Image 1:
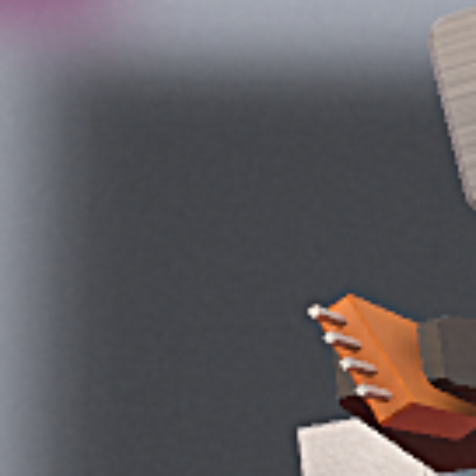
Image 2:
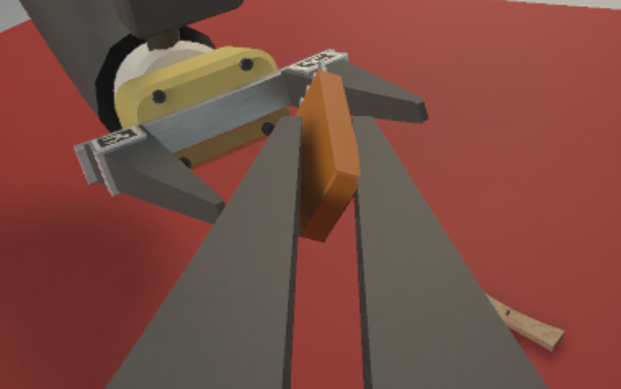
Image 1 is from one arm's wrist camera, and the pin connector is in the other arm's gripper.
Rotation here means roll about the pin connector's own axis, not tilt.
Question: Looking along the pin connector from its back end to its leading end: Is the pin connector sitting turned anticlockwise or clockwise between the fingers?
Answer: Clockwise
